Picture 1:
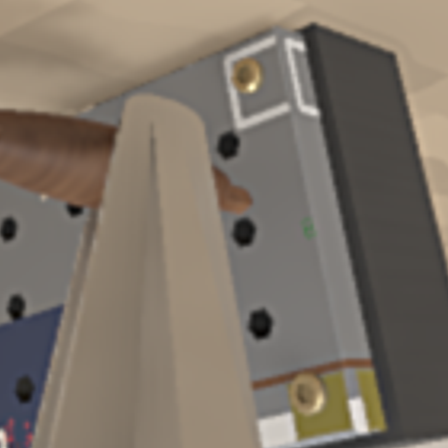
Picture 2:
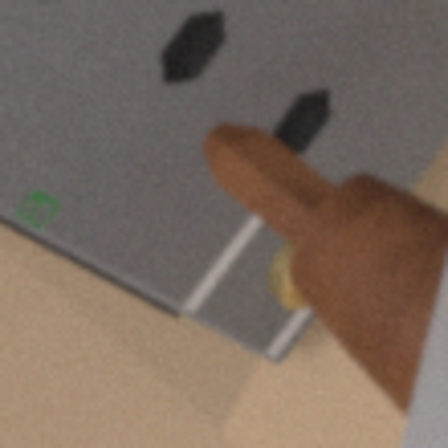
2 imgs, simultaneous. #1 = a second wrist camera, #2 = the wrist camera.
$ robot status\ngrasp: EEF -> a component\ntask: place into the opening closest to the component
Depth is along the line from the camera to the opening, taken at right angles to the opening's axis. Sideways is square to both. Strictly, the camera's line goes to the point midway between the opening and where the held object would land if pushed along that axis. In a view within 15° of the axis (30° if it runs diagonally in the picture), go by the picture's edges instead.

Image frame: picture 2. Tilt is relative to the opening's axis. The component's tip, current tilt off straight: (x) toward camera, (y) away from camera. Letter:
x
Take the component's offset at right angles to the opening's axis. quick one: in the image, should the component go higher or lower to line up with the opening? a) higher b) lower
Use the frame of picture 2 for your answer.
a
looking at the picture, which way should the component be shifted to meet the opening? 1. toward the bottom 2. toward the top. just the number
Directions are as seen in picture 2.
2
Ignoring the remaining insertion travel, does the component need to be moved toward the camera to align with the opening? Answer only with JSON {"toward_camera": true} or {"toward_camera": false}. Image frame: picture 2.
{"toward_camera": true}
